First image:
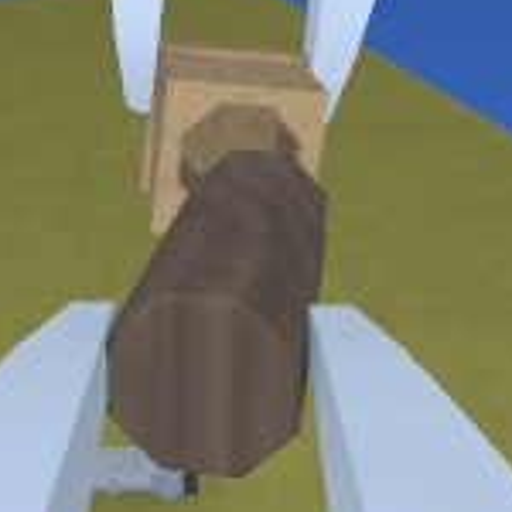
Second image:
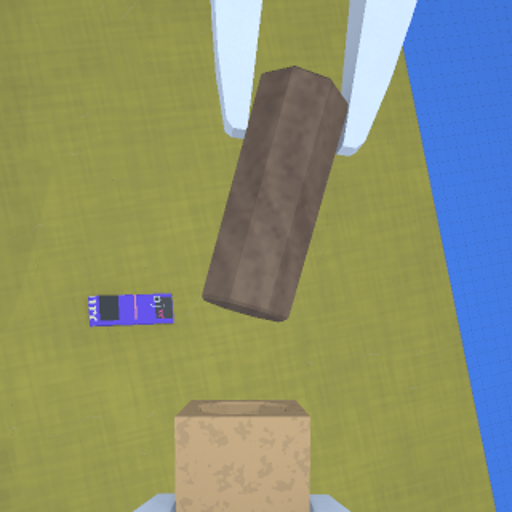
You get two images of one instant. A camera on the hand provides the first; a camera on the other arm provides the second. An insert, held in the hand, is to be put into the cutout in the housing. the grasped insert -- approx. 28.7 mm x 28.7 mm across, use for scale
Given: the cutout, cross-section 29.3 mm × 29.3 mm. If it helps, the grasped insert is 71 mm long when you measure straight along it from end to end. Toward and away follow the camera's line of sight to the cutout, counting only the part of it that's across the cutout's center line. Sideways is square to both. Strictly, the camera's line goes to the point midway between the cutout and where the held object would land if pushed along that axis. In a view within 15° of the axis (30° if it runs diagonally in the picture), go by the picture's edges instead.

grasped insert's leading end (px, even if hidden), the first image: (259, 213)
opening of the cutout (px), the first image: (240, 164)
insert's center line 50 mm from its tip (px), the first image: (222, 322)
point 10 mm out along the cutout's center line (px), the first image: (245, 177)
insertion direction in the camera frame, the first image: [-0.09, -0.23, 0.97]
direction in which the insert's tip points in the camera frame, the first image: [0.18, -0.21, 0.96]
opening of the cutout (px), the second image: (242, 407)
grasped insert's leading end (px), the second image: (243, 310)
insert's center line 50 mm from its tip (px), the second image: (284, 160)
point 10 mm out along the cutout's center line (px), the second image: (243, 377)
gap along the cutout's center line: 32 mm
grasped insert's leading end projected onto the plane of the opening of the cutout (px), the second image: (242, 407)
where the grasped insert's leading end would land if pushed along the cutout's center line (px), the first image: (240, 164)
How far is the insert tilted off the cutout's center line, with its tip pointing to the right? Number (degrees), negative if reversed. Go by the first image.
14
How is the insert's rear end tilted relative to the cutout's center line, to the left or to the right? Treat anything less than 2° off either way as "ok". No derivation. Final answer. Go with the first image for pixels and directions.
left
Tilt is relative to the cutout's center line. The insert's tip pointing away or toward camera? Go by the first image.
away
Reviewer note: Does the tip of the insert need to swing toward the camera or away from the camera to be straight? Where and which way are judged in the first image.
The tip needs to swing 6° toward the camera.
